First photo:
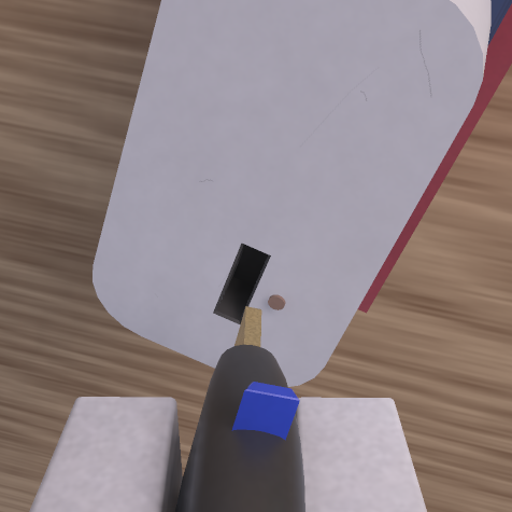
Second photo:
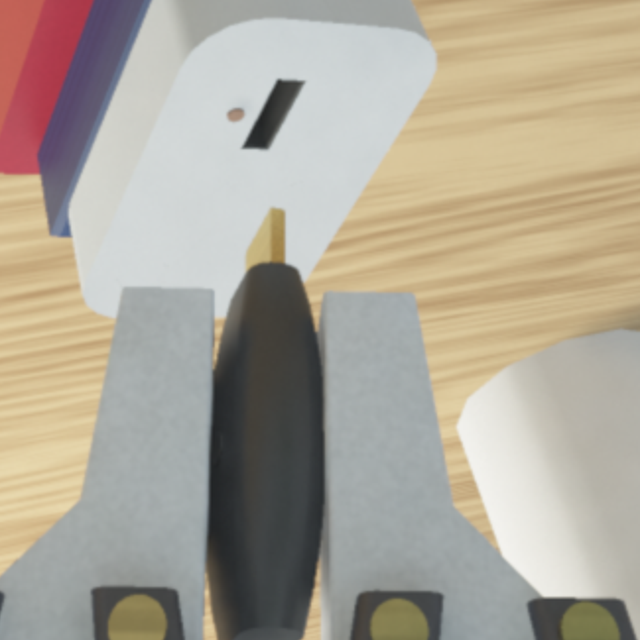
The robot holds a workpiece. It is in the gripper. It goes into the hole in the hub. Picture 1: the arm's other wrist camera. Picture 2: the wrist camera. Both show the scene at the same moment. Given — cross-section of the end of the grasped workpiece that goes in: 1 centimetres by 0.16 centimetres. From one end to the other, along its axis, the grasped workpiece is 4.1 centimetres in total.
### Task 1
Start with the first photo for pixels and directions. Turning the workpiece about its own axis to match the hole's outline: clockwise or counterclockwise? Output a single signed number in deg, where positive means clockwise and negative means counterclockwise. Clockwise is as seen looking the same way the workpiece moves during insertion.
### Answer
5

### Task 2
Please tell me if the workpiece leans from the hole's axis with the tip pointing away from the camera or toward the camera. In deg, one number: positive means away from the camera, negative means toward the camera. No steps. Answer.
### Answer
8

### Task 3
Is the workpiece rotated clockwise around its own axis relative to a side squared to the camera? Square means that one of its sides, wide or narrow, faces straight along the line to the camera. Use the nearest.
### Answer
yes

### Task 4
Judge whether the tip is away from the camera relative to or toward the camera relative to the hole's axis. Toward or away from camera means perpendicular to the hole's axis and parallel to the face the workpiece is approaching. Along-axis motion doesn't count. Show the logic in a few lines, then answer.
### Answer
The first photo: tip at (242, 343), hole at (240, 285)
The second photo: tip at (265, 230), hole at (272, 115)
Let g be the gap along the axis, d the offset away from the first photo's camera, and s the offset to the right in the first photo
s ≈ 2.7 mm
In the first photo it looks 5.3 mm out along the axis: 0.68 g + 0.73 d - 0.01 s = 5.3
In the second photo it looks 11.4 mm out along the axis: 0.79 g - 0.52 d - 0.32 s = 11.4
Solving: g = 12.6 mm, d = -4.4 mm
Answer: toward

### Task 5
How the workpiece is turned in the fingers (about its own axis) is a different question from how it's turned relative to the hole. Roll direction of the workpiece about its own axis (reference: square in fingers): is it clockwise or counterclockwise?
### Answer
clockwise

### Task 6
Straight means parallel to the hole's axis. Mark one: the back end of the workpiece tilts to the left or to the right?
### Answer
right

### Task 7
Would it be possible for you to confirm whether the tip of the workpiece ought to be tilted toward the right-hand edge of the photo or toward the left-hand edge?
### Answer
It ought to be tilted toward the right-hand edge.

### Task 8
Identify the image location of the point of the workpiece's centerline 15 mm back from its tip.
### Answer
(236, 455)

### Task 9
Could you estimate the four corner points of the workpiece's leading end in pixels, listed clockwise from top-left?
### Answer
(245, 306), (260, 309), (239, 378), (225, 375)

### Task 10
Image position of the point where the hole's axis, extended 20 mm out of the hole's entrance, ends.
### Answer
(183, 412)

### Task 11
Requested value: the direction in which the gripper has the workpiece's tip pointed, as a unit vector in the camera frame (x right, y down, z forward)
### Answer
[-0.01, -0.56, 0.83]

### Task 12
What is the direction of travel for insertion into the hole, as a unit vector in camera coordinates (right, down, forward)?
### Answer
[0.24, -0.59, 0.77]

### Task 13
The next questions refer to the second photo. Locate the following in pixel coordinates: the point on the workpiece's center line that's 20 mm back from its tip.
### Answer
(263, 410)

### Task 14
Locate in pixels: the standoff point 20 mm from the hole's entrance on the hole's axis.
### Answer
(321, 264)

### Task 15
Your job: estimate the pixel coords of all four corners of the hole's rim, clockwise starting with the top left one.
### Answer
(278, 80), (303, 82), (267, 148), (243, 147)

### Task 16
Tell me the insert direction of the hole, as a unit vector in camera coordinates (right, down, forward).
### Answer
[-0.25, -0.70, 0.67]

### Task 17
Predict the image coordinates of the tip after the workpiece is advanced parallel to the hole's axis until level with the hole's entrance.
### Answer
(238, 140)

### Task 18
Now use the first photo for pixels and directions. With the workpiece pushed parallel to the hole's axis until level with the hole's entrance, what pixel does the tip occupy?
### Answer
(273, 268)

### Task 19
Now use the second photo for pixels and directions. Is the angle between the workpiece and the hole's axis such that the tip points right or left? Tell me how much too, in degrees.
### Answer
15° right

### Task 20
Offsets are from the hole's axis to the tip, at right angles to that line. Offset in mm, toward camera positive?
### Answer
-2.4 mm
